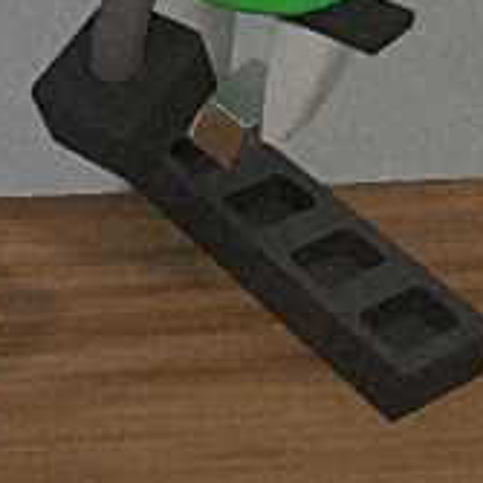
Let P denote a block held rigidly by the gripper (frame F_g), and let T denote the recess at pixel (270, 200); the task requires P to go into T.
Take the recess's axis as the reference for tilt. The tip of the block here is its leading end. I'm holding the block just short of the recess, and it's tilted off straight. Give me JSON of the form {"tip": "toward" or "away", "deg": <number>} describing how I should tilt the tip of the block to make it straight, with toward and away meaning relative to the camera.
{"tip": "toward", "deg": 10}

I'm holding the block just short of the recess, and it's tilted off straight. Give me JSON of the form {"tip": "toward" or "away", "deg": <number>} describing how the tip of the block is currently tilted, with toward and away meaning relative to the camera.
{"tip": "away", "deg": 10}

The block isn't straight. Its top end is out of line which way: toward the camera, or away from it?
toward

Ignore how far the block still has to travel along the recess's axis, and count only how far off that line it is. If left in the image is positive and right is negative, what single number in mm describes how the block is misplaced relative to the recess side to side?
+16.3 mm

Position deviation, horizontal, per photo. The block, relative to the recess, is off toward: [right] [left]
Left

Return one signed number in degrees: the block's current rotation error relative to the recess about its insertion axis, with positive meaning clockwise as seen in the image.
-14

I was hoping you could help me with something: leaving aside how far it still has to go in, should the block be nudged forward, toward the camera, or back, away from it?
back

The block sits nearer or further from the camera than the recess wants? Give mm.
Nearer, 26.2 mm.

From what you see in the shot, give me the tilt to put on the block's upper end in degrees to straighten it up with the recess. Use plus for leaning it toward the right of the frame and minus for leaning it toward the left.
-11°

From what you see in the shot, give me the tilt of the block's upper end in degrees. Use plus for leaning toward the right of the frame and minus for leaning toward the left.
11°
